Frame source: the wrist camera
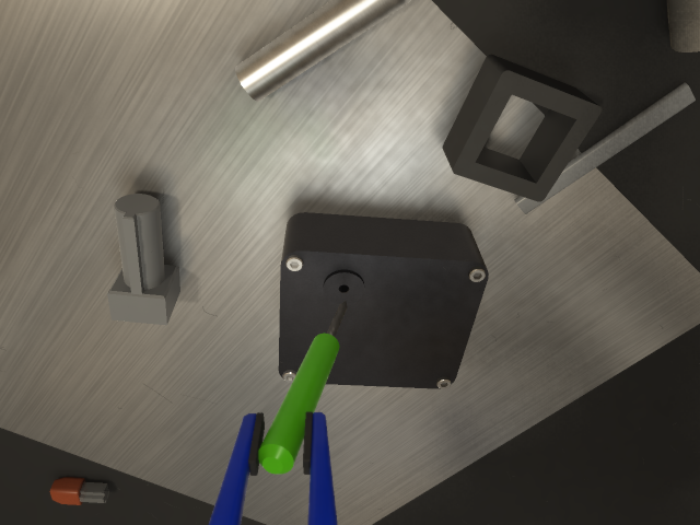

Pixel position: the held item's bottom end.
(345, 301)

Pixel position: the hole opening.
(343, 289)

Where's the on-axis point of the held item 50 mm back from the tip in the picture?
(312, 375)

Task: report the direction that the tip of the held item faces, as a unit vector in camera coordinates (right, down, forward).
[0.19, -0.37, 0.91]

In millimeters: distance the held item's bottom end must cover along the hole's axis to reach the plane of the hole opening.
7.8 mm

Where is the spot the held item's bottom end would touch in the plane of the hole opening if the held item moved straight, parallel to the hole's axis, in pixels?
(345, 288)

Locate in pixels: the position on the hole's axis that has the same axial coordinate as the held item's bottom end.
(344, 301)

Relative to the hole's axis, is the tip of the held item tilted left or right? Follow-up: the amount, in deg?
Right, 12 deg

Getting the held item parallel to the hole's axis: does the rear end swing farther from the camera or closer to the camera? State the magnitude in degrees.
Farther, 14 deg

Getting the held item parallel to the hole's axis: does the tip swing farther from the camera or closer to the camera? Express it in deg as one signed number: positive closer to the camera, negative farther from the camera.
14
